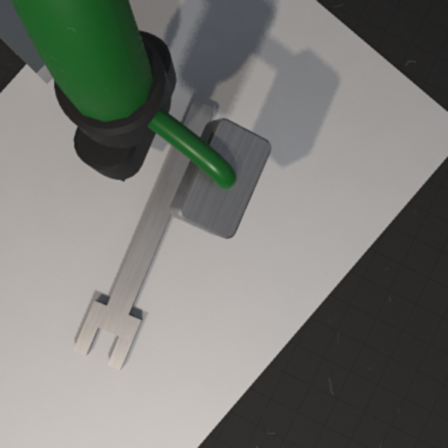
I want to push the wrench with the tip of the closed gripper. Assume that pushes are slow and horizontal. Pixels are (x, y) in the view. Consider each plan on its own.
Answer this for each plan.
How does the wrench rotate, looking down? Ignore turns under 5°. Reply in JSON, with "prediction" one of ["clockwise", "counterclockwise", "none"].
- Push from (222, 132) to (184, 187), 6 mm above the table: {"prediction": "none"}
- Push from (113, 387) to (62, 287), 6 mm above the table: {"prediction": "clockwise"}
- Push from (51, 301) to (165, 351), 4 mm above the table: {"prediction": "counterclockwise"}
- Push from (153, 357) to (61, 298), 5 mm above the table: {"prediction": "clockwise"}
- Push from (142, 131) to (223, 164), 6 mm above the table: {"prediction": "clockwise"}
